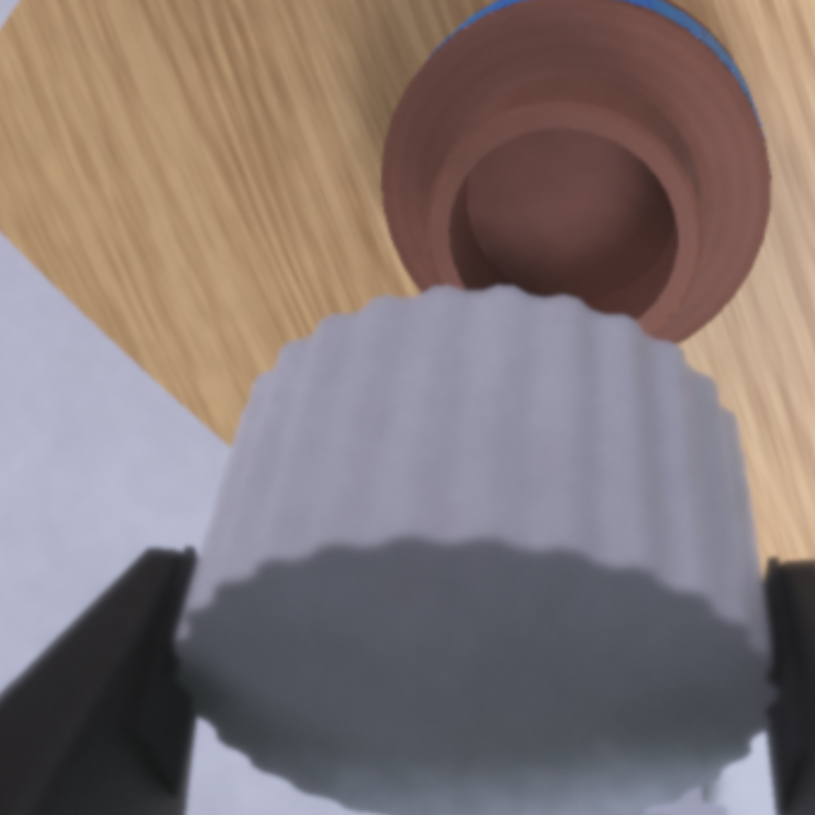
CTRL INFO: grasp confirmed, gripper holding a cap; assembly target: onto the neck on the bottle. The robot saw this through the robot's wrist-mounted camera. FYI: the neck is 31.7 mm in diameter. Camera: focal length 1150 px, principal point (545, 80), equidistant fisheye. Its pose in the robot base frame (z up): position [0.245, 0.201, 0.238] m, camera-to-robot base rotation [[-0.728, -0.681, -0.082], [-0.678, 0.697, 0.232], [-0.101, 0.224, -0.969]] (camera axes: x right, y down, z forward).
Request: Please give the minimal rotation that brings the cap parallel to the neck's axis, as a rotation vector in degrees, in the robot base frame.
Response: [8, 14, 0]
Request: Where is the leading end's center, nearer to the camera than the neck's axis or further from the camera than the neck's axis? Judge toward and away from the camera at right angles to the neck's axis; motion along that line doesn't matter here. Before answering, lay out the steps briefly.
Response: Leading end at (489, 479), neck at (562, 239)
Gap along the axis ≈ 48.8 mm
Pushed straight on, it lands at (552, 244)
Its miss has a component of 7.7 px further from the camera
Scale that way ≈ 8.23 px/mm
Offset = 7.7 / 8.23 = 0.9 mm
=> further
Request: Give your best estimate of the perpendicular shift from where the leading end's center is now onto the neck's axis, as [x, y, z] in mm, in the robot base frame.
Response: [-0.3, -1.3, 0.0]
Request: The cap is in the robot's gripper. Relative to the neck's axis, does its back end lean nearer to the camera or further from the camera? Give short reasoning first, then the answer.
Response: If it were straight, the cap would be seen about 34° from end-on
It's seen about 49° from end-on
Its back end leans 49 - 34 = 15° further from the camera, so its leading end points nearer to the camera
=> further
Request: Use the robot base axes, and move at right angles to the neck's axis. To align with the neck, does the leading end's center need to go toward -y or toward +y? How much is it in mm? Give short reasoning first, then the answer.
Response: Move to the right ≈ 0.9 mm, along [-0.87, -0.50, 0.00]
Move further from the camera ≈ -0.9 mm, along [-0.50, 0.87, 0.00]
y: 0.9 × -0.5 + -0.9 × 0.87 = -1.2 mm
=> -y, 1.2 mm
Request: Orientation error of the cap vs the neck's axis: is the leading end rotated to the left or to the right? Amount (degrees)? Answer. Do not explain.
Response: left, 8°
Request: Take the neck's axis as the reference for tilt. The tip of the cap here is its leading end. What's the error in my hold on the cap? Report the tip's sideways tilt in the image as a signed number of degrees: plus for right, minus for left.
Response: -8°
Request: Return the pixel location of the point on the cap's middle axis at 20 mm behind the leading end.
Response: (473, 710)
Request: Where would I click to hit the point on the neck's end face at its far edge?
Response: (532, 355)
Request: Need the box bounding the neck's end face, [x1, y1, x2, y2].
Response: [430, 109, 696, 359]
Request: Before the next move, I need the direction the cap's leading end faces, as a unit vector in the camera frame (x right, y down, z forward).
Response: [0.02, -0.48, 0.88]
